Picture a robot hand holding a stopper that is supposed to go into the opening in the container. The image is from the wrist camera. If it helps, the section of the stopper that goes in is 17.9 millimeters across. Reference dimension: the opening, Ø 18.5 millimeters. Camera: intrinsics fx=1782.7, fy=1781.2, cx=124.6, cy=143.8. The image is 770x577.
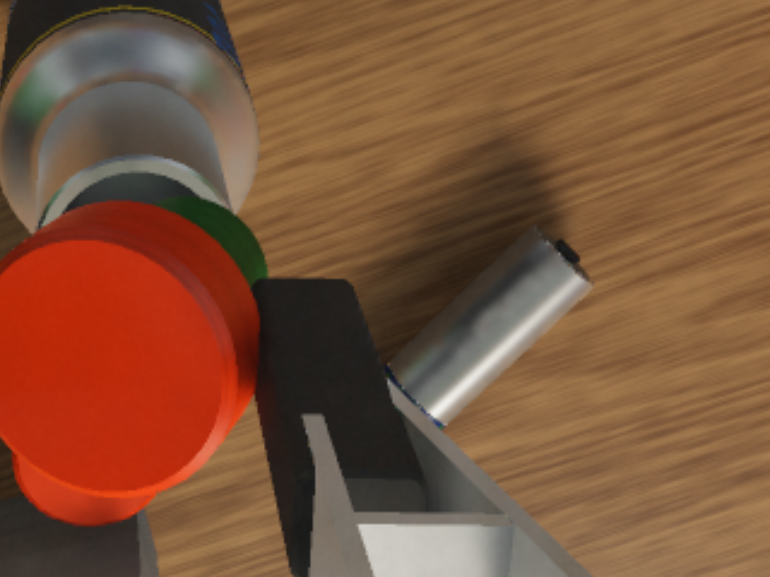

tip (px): (190, 273)
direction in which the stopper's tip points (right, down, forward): [0.33, -0.23, 0.92]
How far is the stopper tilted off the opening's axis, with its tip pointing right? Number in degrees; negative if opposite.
20
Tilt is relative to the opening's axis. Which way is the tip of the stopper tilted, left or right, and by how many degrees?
Right, 20 degrees
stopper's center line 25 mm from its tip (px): (105, 357)
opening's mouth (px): (136, 252)
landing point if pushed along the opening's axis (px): (183, 231)
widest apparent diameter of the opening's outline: 172 px
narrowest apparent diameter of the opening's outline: 159 px
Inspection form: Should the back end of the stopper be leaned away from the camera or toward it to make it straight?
The back end should be leaned 7° away from the camera.
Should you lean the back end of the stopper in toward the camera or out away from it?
away
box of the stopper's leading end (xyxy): [115, 196, 267, 350]
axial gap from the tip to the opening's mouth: 11.9 mm
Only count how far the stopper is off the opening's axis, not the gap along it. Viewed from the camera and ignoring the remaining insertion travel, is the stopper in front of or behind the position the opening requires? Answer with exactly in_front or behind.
in_front
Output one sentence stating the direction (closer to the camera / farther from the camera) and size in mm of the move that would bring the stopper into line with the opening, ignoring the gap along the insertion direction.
Move it 1.8 mm farther from the camera.
